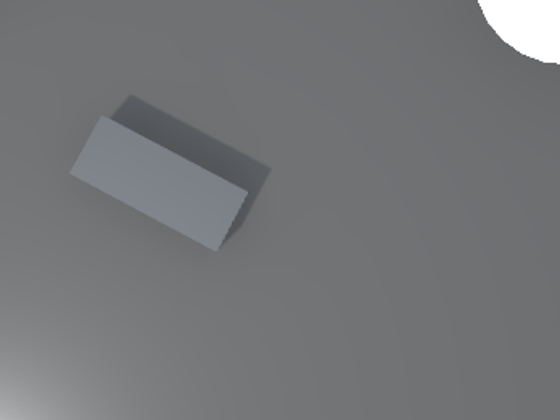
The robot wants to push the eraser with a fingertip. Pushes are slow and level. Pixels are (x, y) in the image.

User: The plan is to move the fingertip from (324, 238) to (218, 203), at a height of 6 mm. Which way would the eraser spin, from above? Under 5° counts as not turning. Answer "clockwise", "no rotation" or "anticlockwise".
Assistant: no rotation
